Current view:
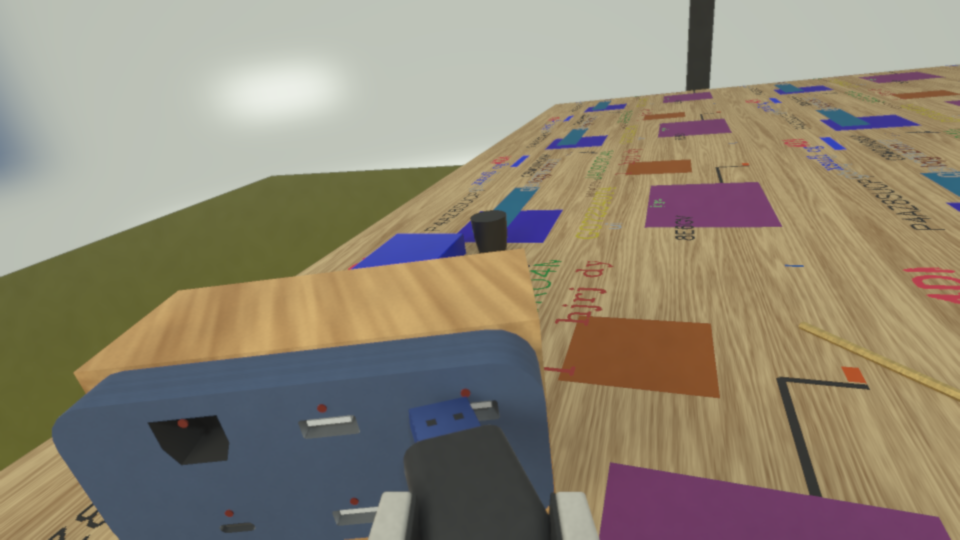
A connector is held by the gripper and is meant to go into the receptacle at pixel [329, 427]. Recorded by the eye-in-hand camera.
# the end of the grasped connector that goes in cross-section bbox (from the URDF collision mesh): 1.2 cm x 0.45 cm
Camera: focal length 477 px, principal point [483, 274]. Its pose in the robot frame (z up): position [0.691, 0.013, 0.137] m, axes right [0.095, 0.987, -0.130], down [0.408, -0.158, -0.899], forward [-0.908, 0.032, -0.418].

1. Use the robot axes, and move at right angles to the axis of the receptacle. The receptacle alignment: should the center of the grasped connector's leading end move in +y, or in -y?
-y
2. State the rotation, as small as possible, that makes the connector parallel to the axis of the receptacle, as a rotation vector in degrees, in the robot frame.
[0, 0, -19]
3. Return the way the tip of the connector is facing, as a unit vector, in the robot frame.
[-0.97, -0.23, 0.00]
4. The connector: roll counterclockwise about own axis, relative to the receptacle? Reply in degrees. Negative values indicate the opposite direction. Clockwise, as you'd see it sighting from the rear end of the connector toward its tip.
-7
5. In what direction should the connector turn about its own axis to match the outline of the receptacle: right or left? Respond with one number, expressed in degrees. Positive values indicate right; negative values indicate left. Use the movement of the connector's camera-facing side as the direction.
-7
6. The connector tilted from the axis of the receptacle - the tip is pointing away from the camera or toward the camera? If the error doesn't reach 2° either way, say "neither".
away
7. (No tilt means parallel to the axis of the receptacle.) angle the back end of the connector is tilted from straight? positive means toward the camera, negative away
+8°
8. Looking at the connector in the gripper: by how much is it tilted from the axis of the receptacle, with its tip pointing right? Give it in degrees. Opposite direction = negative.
-17
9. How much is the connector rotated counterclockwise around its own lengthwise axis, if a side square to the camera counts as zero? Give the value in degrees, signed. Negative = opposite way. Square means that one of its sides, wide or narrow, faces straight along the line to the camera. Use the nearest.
-14
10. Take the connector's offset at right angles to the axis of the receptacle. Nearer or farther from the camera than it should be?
nearer
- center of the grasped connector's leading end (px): [438, 410]
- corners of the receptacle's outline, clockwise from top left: [297, 421], [354, 414], [360, 433], [304, 439]
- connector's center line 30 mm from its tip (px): [487, 535]
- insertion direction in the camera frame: [0.00, -0.42, 0.91]
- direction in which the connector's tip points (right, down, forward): [-0.32, -0.36, 0.88]
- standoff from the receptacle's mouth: 3.8 mm
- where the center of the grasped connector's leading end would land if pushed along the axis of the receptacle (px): [440, 398]
